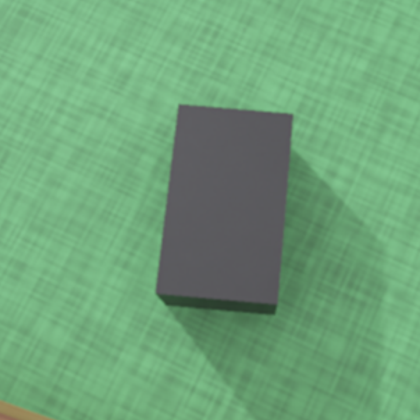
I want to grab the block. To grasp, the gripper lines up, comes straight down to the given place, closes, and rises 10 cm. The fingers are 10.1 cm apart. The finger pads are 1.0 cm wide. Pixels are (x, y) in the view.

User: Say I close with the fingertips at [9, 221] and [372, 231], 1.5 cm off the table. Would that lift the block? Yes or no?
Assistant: Yes
